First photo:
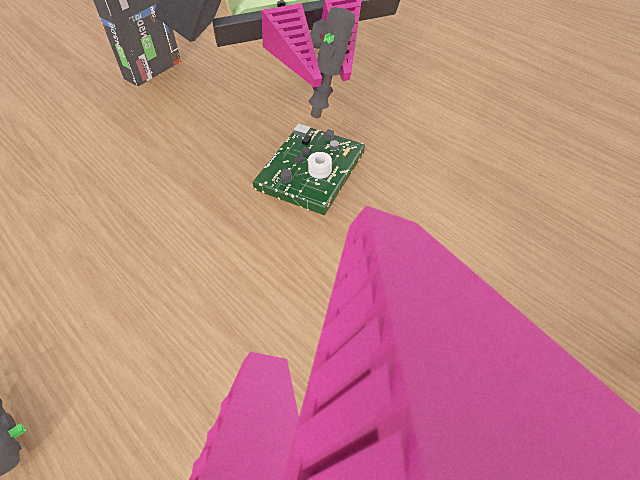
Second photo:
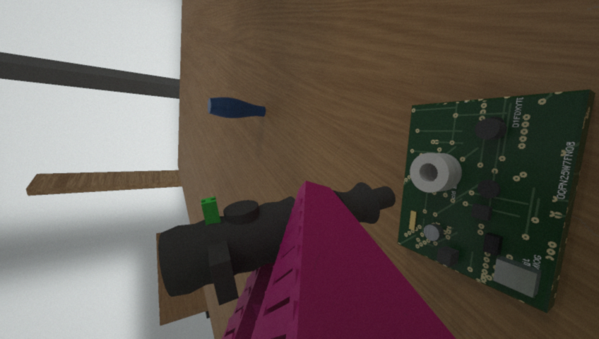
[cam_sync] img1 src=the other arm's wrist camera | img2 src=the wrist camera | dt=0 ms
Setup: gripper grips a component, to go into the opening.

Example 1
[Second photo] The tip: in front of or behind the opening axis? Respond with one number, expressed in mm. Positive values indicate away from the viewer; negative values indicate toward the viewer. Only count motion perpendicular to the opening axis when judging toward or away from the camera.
-4

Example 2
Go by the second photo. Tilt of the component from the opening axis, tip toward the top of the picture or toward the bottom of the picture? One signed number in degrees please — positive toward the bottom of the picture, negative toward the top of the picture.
-9

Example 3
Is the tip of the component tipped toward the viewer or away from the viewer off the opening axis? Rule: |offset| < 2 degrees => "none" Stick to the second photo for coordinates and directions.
toward

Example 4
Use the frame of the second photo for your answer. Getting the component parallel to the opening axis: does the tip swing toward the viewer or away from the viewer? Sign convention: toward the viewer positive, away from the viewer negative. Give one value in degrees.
-13
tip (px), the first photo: [315, 115]
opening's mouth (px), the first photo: [319, 159]
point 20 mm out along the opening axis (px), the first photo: [319, 135]
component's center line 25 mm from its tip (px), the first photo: [325, 77]
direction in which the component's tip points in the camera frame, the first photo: [-0.22, 0.68, 0.70]
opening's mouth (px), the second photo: [428, 172]
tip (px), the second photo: [388, 196]
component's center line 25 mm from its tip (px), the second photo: [315, 218]
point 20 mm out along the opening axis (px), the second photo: [395, 174]
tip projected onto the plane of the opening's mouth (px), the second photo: [440, 189]
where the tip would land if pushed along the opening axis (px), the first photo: [315, 152]

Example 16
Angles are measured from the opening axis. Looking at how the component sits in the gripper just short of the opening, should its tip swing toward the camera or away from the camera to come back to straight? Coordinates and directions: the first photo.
Its tip should swing 6° away from the camera.

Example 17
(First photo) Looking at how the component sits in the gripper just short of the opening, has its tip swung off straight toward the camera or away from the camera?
Its tip has swung 6° toward the camera.

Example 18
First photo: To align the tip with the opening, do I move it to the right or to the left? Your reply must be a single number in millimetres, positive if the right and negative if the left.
3

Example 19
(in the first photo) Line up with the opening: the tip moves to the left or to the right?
right
